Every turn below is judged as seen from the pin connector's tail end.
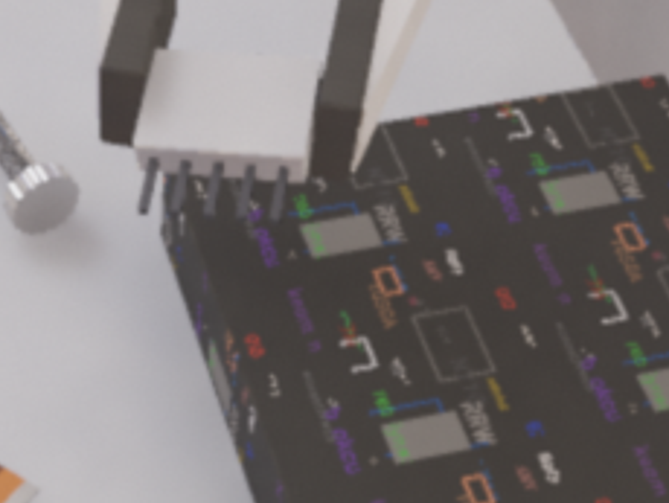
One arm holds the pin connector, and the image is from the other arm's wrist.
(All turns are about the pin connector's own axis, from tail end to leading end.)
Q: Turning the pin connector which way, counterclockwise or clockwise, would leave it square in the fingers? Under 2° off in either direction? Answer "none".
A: Counterclockwise

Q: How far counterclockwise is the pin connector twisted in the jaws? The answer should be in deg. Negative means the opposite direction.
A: -7
